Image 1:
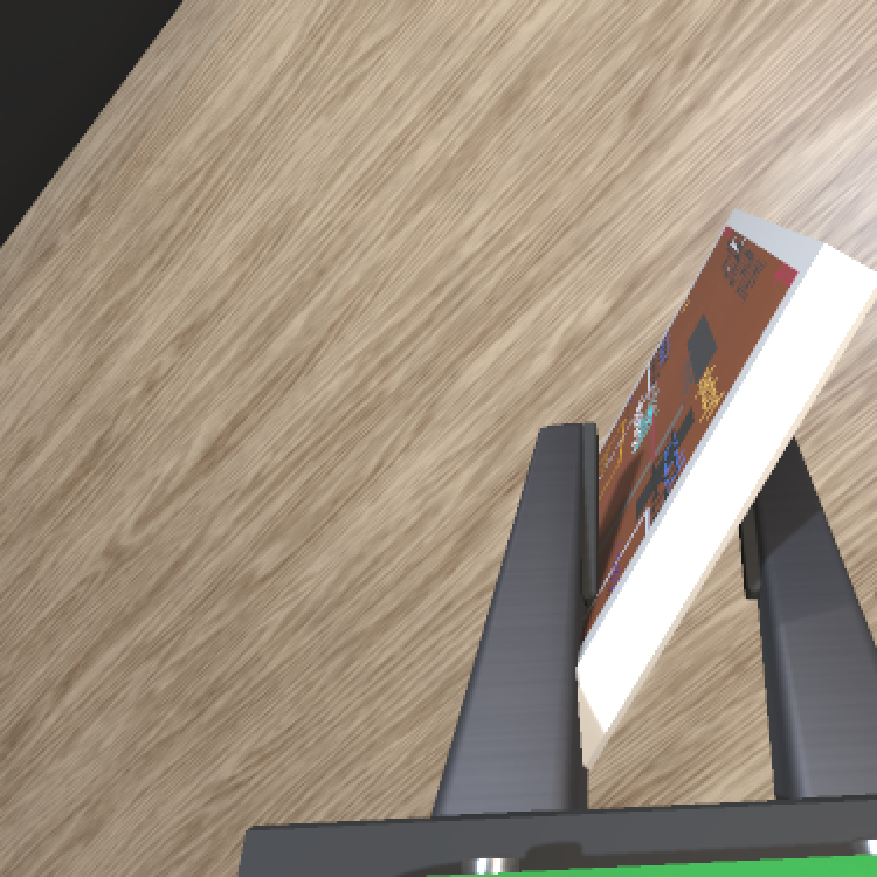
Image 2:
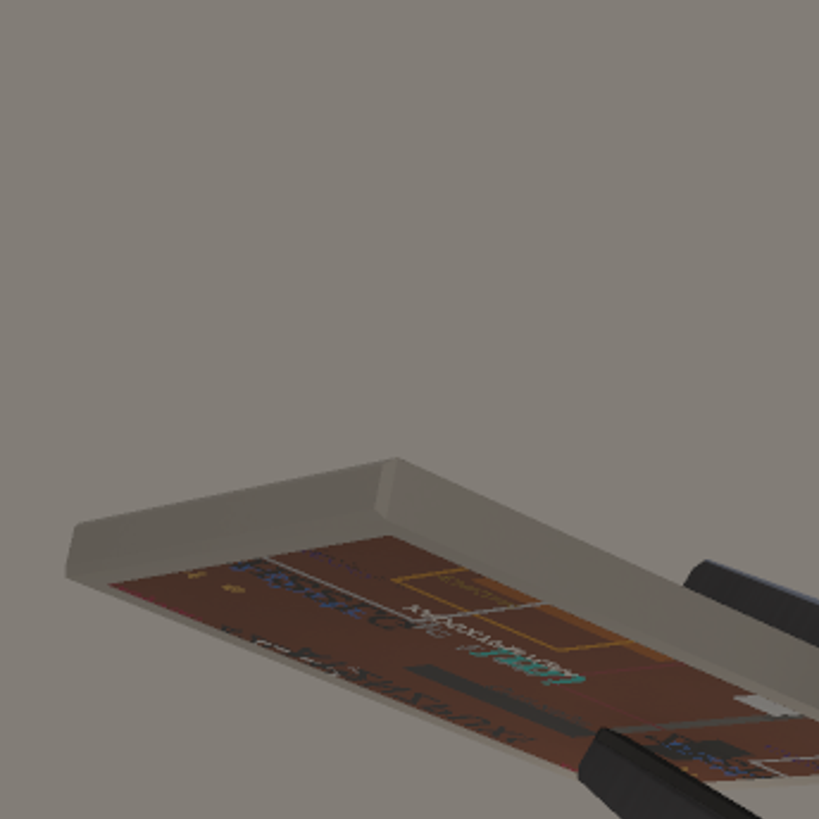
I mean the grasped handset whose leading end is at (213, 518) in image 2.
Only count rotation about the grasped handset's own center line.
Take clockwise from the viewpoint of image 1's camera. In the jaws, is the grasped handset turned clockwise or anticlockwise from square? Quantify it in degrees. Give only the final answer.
Clockwise, 31°
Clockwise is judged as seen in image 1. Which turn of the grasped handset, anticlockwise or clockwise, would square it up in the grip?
Anticlockwise
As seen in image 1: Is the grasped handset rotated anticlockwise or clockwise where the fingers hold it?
Clockwise
